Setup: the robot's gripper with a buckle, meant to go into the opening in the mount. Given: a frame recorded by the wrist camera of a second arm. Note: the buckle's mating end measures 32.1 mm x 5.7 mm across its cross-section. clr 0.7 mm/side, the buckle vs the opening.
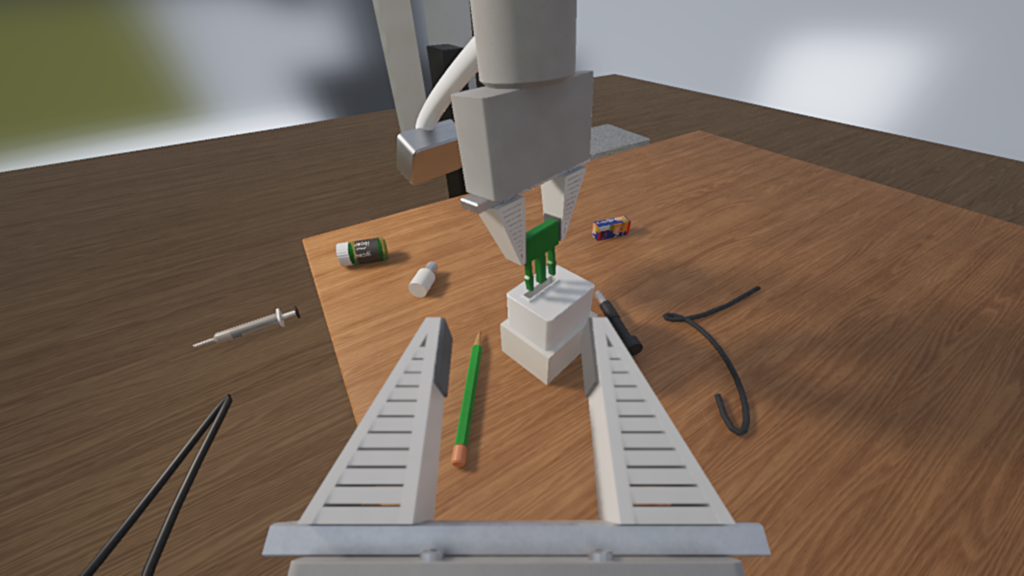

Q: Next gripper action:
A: Swing the buckle's top 4.1° to the right and 3.1° nearer to the camera, pivoting on its lower end. Then push it straight in.
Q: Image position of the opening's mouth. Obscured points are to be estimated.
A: (540, 286)
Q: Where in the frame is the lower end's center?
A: (541, 281)
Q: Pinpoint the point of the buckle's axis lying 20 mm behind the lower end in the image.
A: (540, 259)
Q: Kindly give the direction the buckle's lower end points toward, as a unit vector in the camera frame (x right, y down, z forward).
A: [0.09, 0.80, 0.60]
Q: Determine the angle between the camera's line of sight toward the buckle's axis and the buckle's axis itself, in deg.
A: 54.3
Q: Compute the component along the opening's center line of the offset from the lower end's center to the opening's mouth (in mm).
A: 6
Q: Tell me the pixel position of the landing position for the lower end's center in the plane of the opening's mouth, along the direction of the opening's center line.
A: (541, 287)
